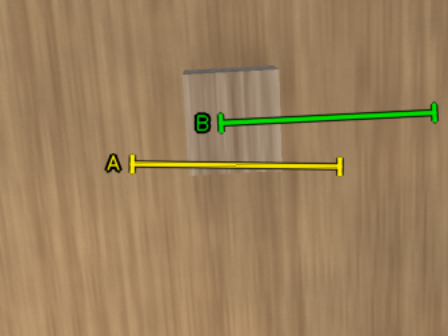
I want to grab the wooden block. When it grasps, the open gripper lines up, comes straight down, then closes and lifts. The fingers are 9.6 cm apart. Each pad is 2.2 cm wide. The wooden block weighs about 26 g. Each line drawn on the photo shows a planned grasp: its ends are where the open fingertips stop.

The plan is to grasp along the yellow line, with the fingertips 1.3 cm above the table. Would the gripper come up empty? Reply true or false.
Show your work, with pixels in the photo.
Open fingertips: [132, 163] and [339, 166]
Way in: clear.
The fingers overlap it by 1.1 cm from their tips.
Width at the pads: 4.1 cm
Once gripped, the pads press on it head-on.
Weight: about 26 g
Center of mass: [231, 119], 1.9 cm horizontally from the middle of where it's gripped
The pads can hold that.
Answer: false
